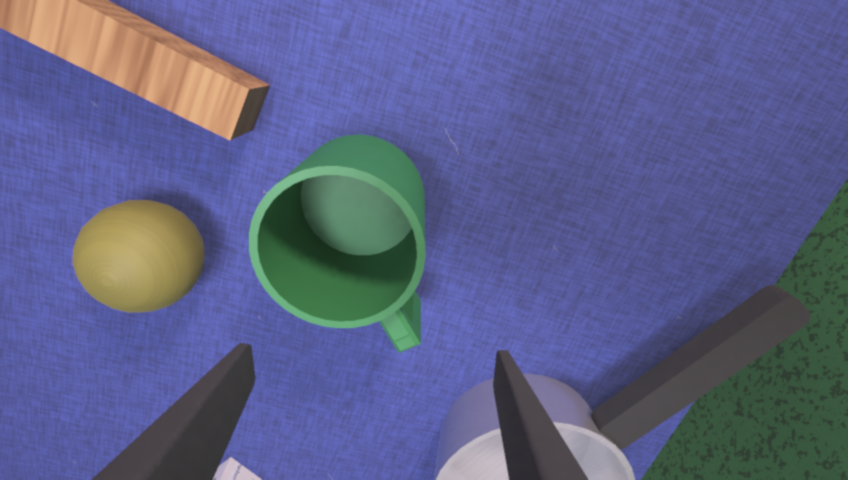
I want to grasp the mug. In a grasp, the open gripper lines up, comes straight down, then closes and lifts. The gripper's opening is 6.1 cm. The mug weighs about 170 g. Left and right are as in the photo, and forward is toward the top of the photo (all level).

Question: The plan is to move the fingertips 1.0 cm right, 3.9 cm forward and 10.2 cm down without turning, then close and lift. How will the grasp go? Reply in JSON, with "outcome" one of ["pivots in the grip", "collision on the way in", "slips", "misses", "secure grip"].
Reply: {"outcome": "collision on the way in"}

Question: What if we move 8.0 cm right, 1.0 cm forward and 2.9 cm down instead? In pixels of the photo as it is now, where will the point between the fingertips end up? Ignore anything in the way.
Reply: (646, 278)

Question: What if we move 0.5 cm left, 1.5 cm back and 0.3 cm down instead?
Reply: (360, 403)

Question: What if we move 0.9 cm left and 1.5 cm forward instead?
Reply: (333, 312)

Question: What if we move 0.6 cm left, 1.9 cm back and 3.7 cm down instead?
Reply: (368, 342)

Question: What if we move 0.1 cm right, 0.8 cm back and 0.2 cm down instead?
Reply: (380, 383)

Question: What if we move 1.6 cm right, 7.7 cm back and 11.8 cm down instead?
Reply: (429, 346)

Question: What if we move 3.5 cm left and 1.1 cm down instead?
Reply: (252, 338)
